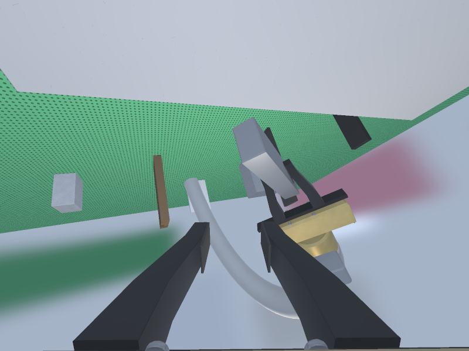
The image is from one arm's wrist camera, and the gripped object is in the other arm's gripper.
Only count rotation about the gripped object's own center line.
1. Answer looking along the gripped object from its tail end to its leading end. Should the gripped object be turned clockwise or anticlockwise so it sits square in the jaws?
clockwise

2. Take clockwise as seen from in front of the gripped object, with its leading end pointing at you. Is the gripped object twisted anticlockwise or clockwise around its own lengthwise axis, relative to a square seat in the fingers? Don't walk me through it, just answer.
clockwise

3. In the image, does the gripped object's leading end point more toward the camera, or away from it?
toward
